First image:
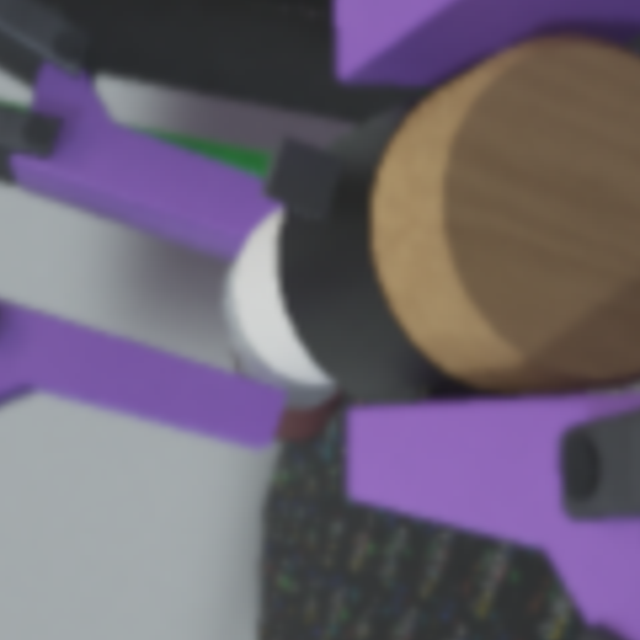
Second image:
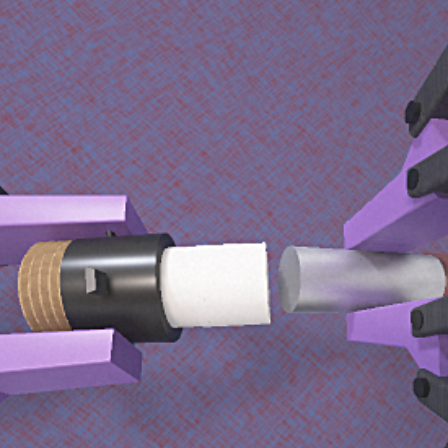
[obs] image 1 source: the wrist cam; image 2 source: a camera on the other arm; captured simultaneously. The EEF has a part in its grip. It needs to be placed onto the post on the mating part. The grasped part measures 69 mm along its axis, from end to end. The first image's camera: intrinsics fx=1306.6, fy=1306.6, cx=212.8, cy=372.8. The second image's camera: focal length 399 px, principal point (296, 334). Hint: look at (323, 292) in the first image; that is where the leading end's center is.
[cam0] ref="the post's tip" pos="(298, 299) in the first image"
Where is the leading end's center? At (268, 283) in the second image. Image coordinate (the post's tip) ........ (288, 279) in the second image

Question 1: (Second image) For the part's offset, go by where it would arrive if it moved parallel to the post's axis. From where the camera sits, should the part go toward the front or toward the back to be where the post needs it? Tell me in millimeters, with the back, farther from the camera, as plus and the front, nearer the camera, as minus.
-3 mm
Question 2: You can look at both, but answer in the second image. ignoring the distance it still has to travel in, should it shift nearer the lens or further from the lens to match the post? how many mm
nearer the lens, 3 mm
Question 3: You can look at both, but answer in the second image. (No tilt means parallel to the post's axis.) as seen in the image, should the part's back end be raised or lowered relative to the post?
it should be raised.
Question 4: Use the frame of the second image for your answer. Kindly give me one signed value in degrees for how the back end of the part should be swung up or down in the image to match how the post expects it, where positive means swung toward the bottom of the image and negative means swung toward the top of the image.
-4°
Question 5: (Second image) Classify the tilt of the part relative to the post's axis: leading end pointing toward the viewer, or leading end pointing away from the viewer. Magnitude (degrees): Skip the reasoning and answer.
18° toward
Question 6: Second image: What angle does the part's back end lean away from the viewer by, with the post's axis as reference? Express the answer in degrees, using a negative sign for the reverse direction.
+18
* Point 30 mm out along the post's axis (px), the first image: (302, 255)
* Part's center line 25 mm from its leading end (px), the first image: (394, 270)
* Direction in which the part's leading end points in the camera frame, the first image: [-0.27, 0.04, 0.96]
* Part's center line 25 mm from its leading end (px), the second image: (190, 287)
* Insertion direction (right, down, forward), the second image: [0.93, -0.02, 0.36]
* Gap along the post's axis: 6 mm
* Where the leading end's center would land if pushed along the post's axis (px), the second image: (285, 284)
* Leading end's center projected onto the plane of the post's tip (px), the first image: (322, 299)
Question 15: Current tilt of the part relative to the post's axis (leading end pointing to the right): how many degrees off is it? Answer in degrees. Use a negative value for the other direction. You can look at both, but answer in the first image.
-18
